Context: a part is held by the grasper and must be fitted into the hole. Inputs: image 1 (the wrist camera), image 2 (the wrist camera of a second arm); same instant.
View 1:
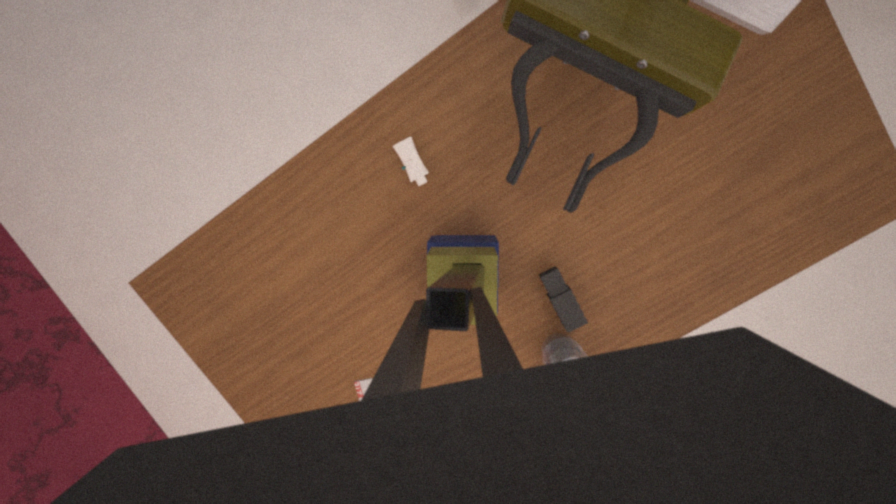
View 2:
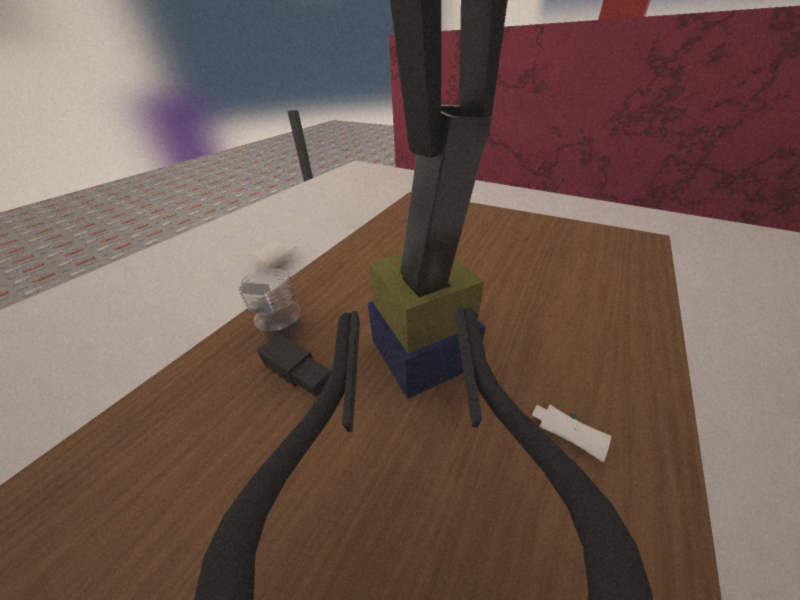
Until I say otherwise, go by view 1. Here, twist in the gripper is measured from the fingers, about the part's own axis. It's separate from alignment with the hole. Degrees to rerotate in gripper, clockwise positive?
-13°

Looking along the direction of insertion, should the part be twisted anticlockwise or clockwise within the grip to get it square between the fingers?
anticlockwise

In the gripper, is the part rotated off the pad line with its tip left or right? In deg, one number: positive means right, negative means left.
8

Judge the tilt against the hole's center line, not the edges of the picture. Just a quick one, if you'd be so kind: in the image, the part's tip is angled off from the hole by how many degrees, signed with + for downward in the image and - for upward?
+5°

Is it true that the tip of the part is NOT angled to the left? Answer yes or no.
yes

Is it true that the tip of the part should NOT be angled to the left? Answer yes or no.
no
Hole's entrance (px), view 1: x=467, y=277
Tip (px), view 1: x=469, y=279
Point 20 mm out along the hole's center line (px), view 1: x=467, y=285
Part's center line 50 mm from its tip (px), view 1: x=457, y=295
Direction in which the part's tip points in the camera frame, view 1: [0.18, -0.10, 0.98]
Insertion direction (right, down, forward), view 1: [0.05, -0.19, 0.98]
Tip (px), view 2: x=423, y=278
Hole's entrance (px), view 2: x=426, y=281
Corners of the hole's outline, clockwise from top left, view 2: x=401, y=277, x=432, y=267, x=451, y=285, x=419, y=297
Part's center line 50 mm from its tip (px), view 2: x=441, y=188
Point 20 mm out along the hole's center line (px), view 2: x=426, y=250
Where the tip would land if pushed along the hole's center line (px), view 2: x=423, y=282
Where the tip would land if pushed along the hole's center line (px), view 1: x=469, y=278
